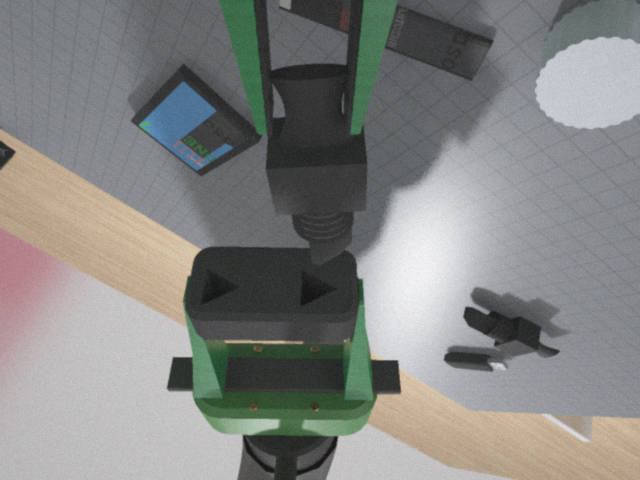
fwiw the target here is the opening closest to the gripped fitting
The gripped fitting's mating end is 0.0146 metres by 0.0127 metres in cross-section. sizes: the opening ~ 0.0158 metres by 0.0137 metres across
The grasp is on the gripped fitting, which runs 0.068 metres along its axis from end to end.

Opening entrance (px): (313, 288)
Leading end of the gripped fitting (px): (326, 254)
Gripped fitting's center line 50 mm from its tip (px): (315, 138)
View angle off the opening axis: 29°
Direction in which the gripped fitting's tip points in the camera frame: [0.06, 0.58, 0.81]
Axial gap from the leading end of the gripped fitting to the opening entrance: 27.4 mm
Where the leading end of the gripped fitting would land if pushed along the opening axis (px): (324, 295)
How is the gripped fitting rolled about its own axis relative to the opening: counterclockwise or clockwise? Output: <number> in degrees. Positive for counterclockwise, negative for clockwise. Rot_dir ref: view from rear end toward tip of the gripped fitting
1
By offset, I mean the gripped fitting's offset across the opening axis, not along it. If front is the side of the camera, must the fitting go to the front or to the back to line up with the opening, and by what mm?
To the back, 2.7 mm.
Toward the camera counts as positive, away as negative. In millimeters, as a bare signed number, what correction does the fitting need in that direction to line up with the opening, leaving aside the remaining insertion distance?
-2.7
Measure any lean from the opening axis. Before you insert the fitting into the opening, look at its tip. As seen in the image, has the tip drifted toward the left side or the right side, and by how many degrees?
The right side, 5 degrees
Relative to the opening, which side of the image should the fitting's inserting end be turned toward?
Left
